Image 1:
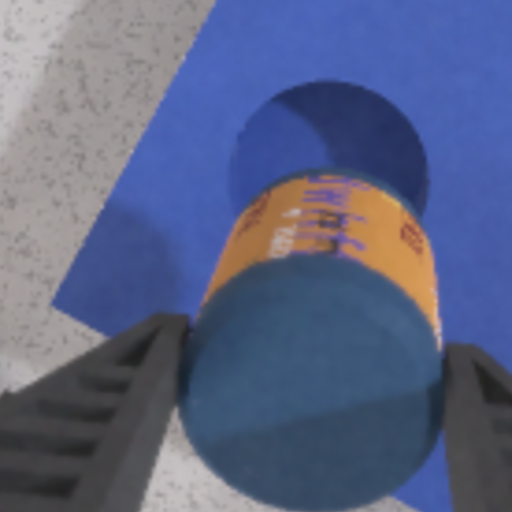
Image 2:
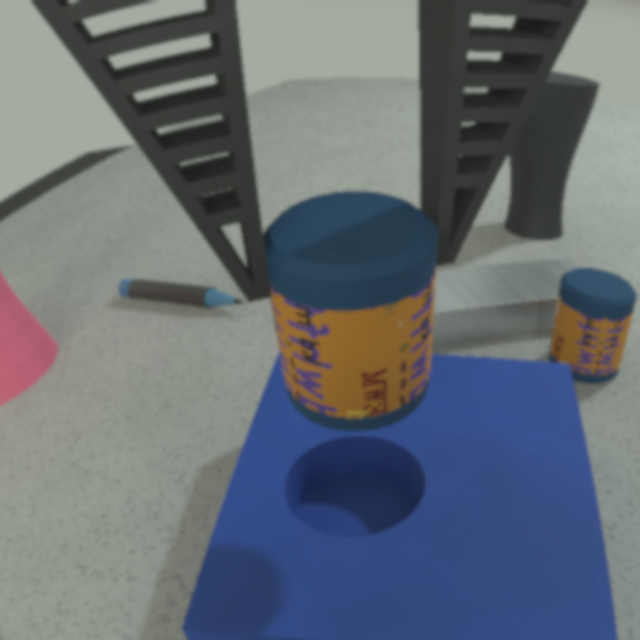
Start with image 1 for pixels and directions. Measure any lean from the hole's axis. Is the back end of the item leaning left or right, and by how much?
Left, 2°
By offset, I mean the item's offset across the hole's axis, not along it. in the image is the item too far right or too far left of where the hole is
too far right
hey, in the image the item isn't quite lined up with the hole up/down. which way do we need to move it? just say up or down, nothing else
up
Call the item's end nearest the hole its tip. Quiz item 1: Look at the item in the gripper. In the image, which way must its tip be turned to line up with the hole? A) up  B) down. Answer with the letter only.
B
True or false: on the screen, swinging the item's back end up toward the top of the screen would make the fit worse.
False
